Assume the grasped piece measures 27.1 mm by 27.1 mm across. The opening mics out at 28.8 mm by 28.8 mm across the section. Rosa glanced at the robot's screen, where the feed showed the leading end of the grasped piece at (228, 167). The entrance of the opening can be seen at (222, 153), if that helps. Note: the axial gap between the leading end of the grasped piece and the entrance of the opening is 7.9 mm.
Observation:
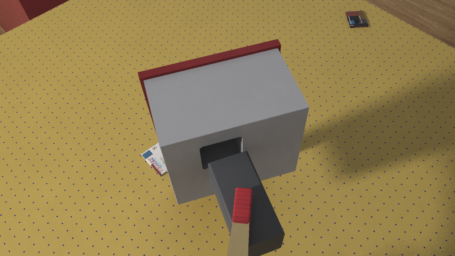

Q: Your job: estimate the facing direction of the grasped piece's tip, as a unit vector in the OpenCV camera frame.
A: [-0.34, -0.77, 0.54]

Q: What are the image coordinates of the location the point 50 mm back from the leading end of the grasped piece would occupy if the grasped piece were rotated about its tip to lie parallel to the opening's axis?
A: (252, 236)

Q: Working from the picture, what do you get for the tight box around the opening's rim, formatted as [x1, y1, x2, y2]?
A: [199, 135, 242, 170]

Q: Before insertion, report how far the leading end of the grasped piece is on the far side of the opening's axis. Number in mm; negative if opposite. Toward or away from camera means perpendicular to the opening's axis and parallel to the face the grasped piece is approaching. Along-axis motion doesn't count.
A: 5.8

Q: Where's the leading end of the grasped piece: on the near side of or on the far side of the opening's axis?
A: far side

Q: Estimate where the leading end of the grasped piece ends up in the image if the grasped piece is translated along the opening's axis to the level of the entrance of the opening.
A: (224, 157)

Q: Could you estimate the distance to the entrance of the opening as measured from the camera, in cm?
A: 26.8 cm

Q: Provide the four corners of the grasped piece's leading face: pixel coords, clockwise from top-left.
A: (207, 163), (247, 150), (246, 170), (210, 182)

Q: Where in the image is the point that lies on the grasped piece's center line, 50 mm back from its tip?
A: (256, 235)

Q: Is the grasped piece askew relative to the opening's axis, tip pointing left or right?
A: left

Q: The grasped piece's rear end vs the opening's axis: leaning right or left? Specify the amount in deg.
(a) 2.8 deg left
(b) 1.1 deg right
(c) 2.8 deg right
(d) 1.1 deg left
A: c

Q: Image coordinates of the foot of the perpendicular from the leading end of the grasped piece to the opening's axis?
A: (225, 163)
